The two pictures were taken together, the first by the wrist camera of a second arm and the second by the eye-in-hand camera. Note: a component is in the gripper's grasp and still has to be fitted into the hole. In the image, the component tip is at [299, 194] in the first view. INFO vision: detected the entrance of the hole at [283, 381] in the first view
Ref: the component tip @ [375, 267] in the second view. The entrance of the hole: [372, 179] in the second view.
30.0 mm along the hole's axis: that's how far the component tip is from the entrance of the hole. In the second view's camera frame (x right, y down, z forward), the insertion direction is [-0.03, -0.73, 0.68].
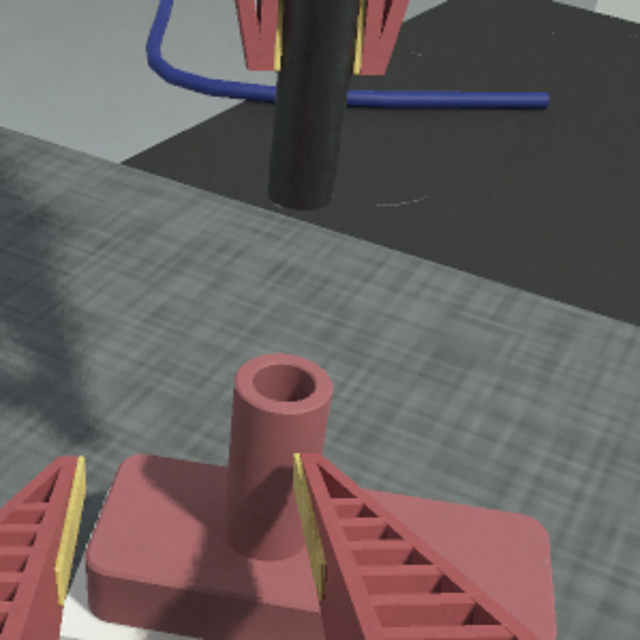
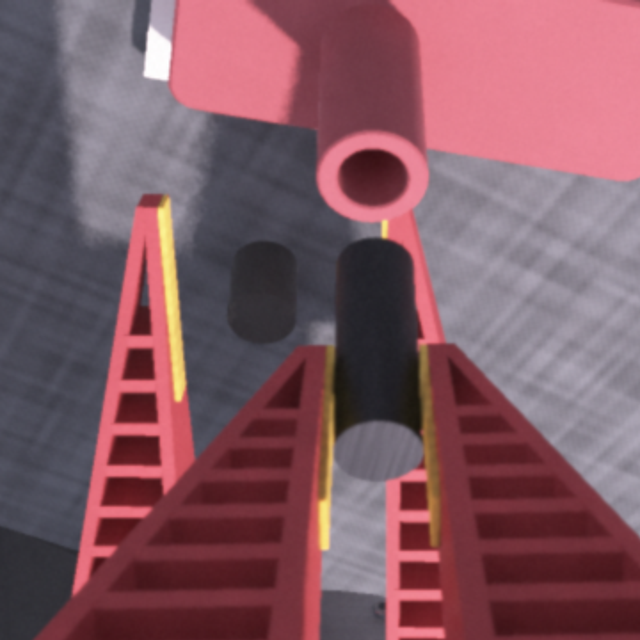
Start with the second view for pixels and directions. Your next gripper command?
Shift the component 8 mm further from the camera. Then slide it straight in.
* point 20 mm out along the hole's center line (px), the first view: [296, 278]
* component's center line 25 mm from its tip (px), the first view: [319, 23]
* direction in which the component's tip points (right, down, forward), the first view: [-0.05, 0.71, 0.70]
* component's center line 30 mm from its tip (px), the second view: [378, 435]
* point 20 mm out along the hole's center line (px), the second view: [373, 265]
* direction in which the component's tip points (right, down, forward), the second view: [-0.03, -0.73, 0.68]
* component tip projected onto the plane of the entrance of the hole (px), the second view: [373, 134]
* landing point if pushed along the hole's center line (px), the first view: [281, 354]
